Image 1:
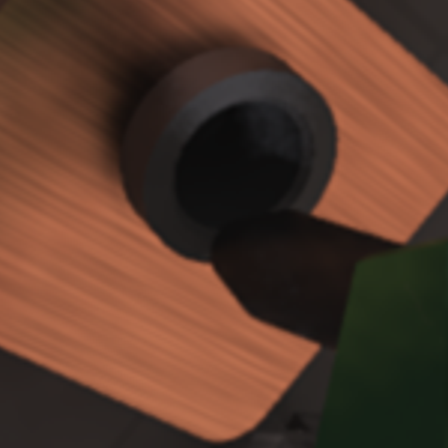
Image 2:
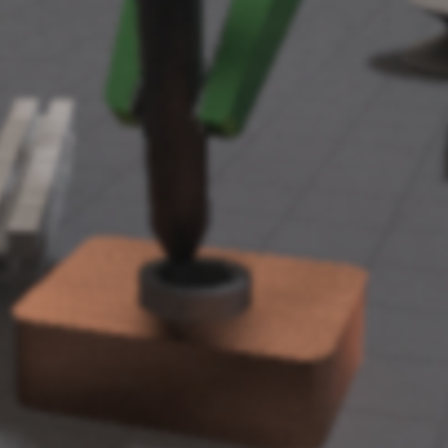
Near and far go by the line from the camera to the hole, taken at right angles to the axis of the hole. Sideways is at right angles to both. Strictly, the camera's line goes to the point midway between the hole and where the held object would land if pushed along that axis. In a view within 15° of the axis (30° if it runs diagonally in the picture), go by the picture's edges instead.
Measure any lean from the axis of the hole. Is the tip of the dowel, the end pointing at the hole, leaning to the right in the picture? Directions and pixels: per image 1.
No
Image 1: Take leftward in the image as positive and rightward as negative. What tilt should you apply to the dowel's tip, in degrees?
-17.8°
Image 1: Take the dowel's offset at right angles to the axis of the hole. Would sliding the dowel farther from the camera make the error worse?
Yes
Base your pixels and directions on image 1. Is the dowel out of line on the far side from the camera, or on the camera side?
On the far side from the camera, 5.1 mm.
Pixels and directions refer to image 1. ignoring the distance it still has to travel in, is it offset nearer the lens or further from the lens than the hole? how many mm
further from the lens, 5.1 mm
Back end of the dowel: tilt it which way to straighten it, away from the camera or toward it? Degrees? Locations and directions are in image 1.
Away from the camera, 4.9°
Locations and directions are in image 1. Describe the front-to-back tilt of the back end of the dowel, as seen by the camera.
Leaning toward the camera
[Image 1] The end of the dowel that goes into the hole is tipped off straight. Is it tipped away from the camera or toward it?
away
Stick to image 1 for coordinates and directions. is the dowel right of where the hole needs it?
no
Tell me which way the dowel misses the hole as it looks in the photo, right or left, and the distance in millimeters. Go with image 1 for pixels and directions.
Left, 5.3 millimeters
